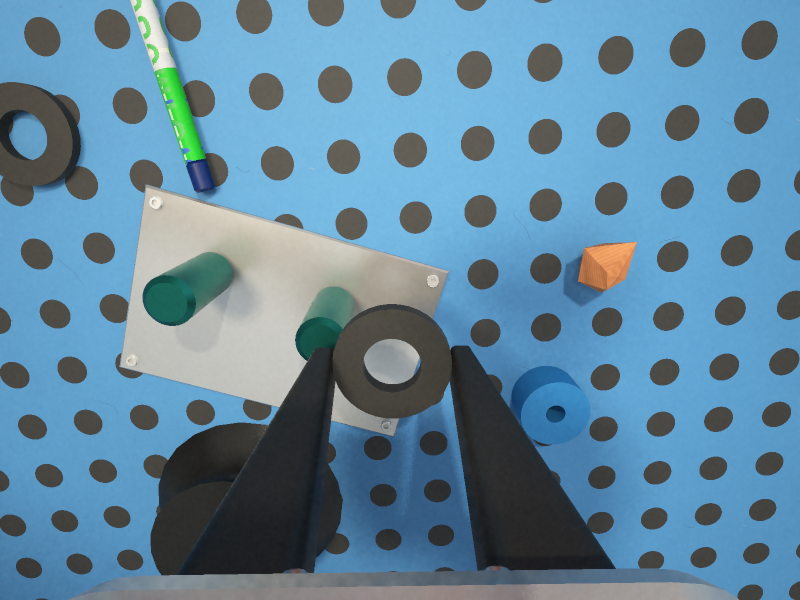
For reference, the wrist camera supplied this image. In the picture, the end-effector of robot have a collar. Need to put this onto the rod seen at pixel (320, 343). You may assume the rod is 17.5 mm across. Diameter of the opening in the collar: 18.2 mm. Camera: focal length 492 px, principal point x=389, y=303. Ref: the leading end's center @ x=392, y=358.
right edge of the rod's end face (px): x=340, y=347
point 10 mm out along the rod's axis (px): x=316, y=355
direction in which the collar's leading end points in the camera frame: [0.03, -0.31, 0.95]
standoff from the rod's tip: 8 mm
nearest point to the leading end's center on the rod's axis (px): x=316, y=352
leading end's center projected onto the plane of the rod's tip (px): x=392, y=349
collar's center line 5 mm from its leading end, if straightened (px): x=392, y=365
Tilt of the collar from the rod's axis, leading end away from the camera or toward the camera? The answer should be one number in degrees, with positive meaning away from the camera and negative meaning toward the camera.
-2.0
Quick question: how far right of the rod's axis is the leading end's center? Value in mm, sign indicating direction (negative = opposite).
24
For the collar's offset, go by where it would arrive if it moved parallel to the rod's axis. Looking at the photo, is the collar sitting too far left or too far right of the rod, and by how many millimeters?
Too far right, 24 mm
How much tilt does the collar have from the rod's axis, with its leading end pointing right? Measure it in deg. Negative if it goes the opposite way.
1.5
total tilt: 2.5 degrees
